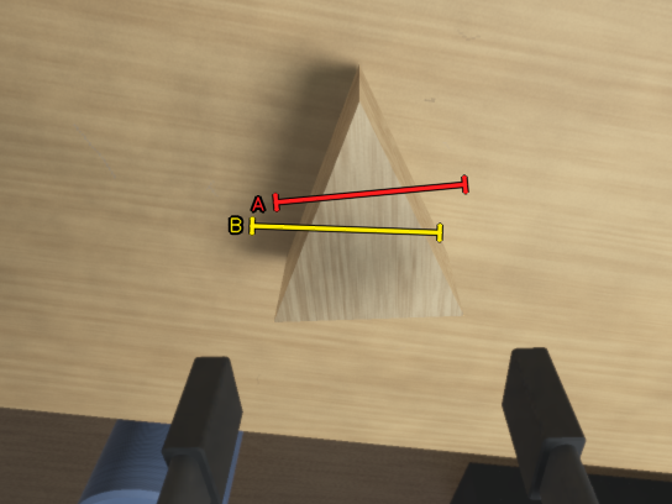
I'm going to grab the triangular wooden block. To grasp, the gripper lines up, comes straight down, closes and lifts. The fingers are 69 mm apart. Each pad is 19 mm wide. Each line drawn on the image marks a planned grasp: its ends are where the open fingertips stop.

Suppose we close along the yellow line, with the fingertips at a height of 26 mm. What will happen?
A finger hits the triangular wooden block on the way in.
